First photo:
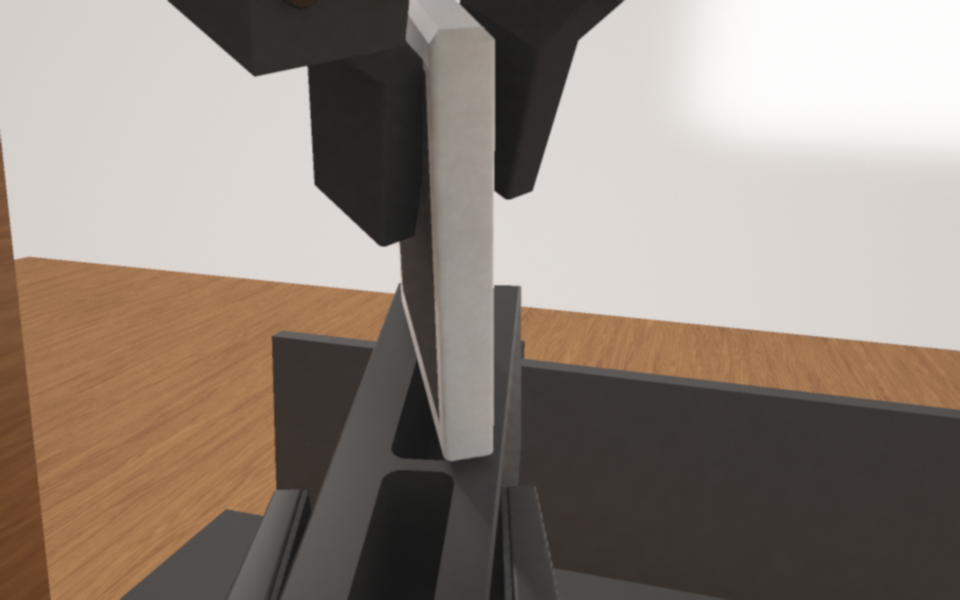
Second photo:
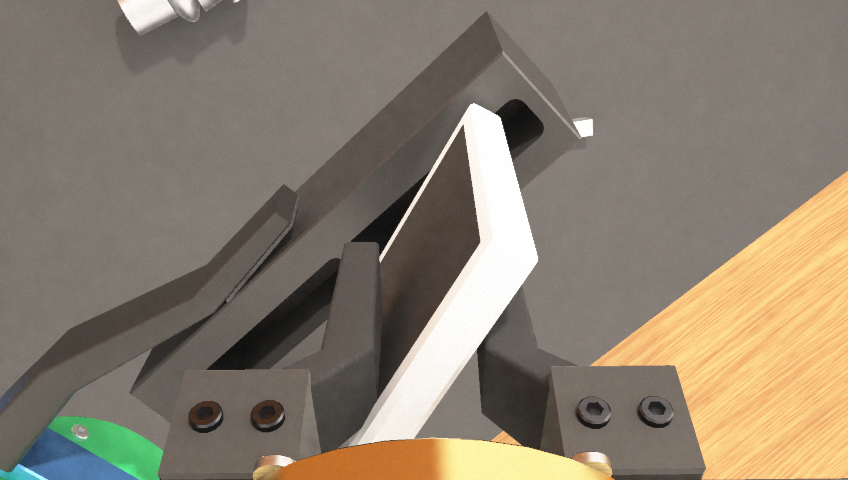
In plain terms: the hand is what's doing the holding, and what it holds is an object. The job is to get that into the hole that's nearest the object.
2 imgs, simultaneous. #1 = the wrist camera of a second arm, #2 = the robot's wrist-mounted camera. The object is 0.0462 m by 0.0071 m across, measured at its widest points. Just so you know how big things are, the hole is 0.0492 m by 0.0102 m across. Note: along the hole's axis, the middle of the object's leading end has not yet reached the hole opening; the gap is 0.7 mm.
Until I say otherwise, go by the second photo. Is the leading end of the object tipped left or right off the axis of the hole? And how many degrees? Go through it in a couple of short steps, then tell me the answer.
Leading end at [430, 201]
50 mm back along its center line: [434, 336]
If it were straight, that would be at [434, 329]
The difference has a component of 0.2 px left
At about 6.45 px/mm, that's 0.2 / 6.45 = 0.0 mm
Its tail end leans asin(0.0 / 50) = 0° that way
So: 0°
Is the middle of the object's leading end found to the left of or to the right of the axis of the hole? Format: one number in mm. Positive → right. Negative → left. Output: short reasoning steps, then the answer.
Leading end at [430, 201], hole at [442, 190]
Gap along the axis ≈ 0.7 mm
Pushed straight in, it lands at [430, 199]
Its miss has a component of 12.8 px left
Scale that way ≈ 4.76 px/mm
Offset = 12.8 / 4.76 = 2.7 mm
So: -2.7
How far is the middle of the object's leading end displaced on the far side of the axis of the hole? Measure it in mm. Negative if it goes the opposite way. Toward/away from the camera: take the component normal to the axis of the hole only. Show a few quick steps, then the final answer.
The second photo: leading end at [430, 201], hole at [442, 190]
The first photo: leading end at [441, 370], hole at [445, 362]
Let g be the gap along the axis, d the offset away from the second photo's camera, and s the offset to the right in the second photo
s ≈ -2.7 mm
In the second photo it looks 2.1 mm out along the axis: 0.38 g + 0.92 d + 0.02 s = 2.1
In the first photo it looks -1.3 mm out along the axis: 0.83 g - 0.43 d + 0.36 s = -1.3
Solving: g = 0.7 mm, d = 2.1 mm
So: 2.1
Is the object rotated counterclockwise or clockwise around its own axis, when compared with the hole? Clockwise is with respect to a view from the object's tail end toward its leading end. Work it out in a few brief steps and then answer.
Across its leading end, its midline runs from [420, 196] to [440, 206]
Matched to the hole, that would run from [422, 193] to [438, 208]
So it's rolled about 18° counterclockwise
So: counterclockwise
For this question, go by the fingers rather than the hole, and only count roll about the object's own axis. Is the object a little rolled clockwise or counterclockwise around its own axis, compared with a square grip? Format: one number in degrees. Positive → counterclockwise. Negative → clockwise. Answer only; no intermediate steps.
-29
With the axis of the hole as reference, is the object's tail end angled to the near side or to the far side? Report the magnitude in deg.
far side, 1°
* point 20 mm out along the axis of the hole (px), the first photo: [439, 257]
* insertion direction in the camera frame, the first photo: [0.02, 0.87, 0.50]
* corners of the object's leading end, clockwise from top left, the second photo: [473, 107], [494, 118], [392, 285], [372, 275]
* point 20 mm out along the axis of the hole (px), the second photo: [445, 231]
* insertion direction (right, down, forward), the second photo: [0.00, -0.45, 0.89]
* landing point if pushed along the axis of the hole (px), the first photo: [441, 374]
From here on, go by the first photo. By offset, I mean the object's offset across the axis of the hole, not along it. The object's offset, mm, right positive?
-0.8 mm
